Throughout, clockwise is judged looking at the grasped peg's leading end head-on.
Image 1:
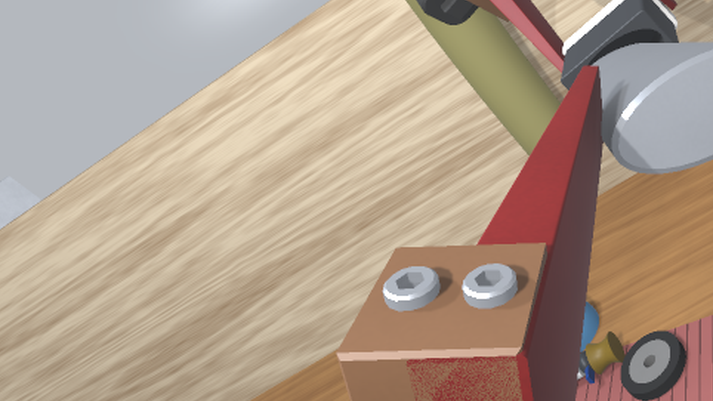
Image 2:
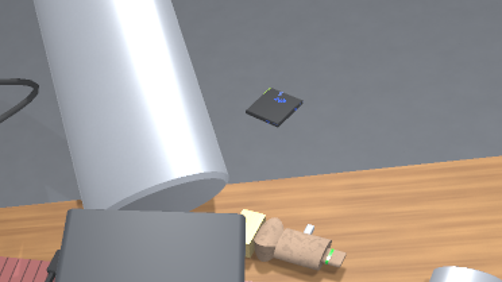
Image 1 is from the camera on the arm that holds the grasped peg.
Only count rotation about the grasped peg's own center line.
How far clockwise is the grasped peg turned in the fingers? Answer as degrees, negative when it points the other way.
25
